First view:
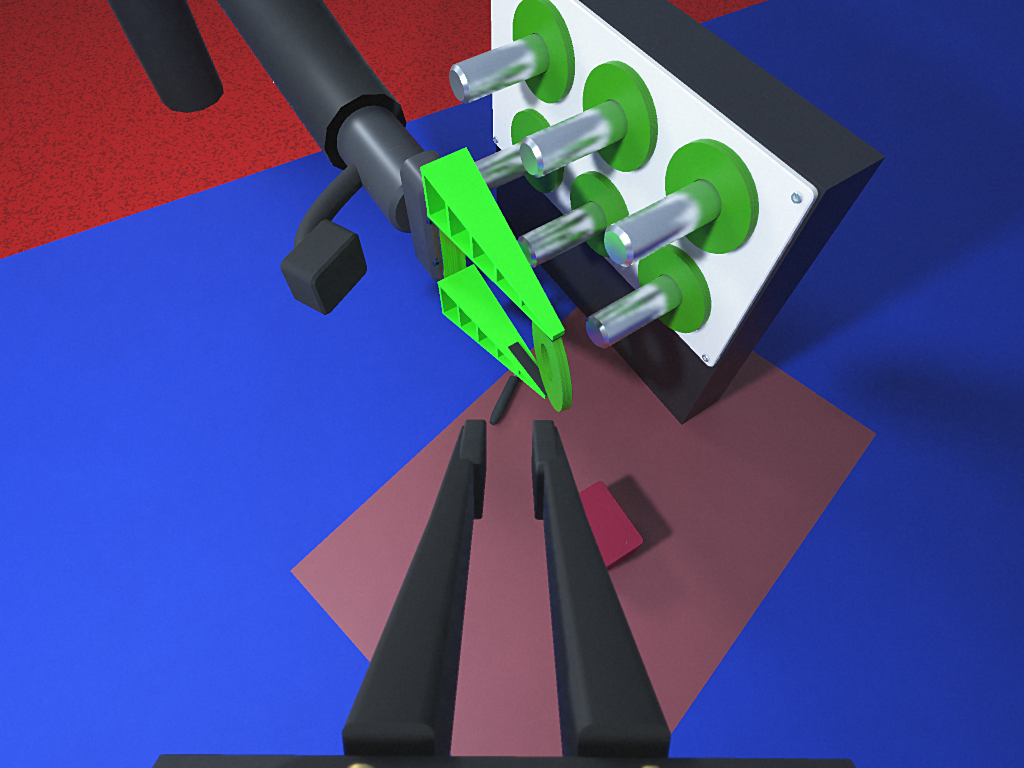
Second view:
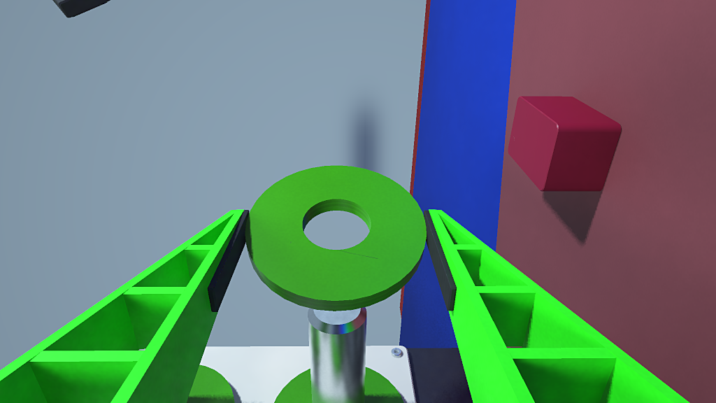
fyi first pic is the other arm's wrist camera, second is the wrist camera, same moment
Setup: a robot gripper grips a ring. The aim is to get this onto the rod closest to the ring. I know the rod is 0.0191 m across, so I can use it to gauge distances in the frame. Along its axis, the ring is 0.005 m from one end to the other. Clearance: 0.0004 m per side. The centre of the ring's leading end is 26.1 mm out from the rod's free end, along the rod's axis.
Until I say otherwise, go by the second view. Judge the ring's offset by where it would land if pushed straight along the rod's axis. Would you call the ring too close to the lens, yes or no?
No
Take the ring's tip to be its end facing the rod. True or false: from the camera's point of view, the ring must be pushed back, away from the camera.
False
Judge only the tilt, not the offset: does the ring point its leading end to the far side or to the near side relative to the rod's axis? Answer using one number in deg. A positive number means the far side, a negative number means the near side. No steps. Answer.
18
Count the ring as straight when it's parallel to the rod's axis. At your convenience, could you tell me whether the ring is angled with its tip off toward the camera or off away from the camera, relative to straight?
Away
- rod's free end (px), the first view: (594, 333)
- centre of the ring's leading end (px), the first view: (556, 360)
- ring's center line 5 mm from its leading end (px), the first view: (546, 362)
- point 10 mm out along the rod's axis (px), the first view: (579, 342)
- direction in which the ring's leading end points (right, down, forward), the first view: [0.96, -0.23, 0.13]
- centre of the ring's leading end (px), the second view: (336, 234)
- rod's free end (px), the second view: (337, 308)
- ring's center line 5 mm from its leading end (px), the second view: (336, 223)
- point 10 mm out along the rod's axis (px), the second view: (336, 282)
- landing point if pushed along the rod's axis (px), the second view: (337, 304)
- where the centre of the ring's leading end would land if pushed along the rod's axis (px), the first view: (596, 336)
